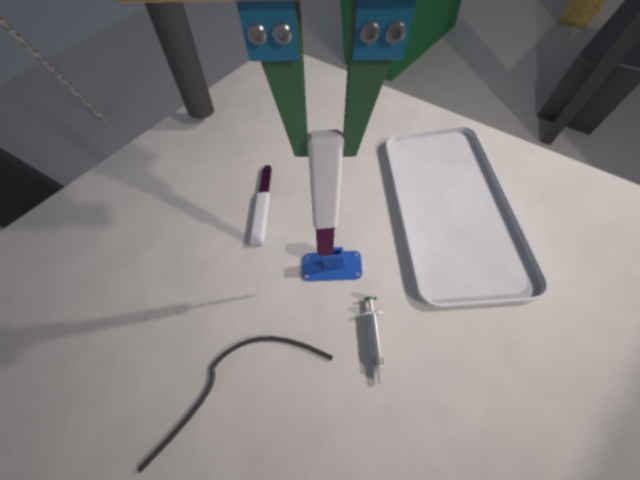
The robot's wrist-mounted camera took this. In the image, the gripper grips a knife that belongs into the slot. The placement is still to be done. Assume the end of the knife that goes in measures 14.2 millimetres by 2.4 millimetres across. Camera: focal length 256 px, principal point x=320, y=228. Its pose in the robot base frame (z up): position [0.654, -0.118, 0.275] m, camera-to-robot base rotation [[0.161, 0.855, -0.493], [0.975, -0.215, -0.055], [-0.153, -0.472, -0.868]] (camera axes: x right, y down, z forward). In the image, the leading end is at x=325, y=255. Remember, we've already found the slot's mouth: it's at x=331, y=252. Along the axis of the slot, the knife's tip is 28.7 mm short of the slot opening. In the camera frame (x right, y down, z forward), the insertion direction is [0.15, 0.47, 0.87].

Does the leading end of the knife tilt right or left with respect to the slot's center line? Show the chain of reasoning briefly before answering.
Leading end at x=325, y=255
50 mm back along its center line: x=325, y=224
If it were straight, that would be at x=315, y=229
The difference has a component of 10.4 px right
At about 1.38 px/mm, that's 10.4 / 1.38 = 7.5 mm
Its tail end leans asin(7.5 / 50) = 9° that way, so its leading end points left
So: left
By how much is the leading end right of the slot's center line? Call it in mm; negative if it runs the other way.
-7.2
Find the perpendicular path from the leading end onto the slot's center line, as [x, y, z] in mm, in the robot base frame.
[-14.7, 5.6, 0.0]
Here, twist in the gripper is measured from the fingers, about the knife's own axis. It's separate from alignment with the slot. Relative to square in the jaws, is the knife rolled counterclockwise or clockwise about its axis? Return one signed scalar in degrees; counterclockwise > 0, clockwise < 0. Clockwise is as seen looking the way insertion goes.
6
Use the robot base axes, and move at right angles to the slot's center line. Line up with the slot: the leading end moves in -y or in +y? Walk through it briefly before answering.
Move right ≈ 7.2 mm, along [-0.11, 0.99, 0.00]
Move away from the camera ≈ 14.0 mm, along [-0.99, -0.11, 0.00]
y: 7.2 × 0.99 + 14.0 × -0.11 = 5.6 mm
So: +y
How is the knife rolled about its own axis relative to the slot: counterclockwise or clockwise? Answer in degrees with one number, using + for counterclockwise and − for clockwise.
6
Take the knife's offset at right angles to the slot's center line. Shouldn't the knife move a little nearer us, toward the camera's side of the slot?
No
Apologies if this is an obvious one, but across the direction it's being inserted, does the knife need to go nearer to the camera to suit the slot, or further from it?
further
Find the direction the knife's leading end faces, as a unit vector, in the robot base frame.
[0.04, -0.15, -0.99]
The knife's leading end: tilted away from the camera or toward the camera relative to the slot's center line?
toward
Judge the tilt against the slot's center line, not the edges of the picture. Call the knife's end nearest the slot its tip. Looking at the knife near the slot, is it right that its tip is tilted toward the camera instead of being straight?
Yes
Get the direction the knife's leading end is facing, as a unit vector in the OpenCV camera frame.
[0.01, 0.53, 0.85]
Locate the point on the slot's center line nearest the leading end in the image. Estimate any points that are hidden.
x=328, y=239
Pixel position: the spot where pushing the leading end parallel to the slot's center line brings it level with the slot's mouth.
x=329, y=266
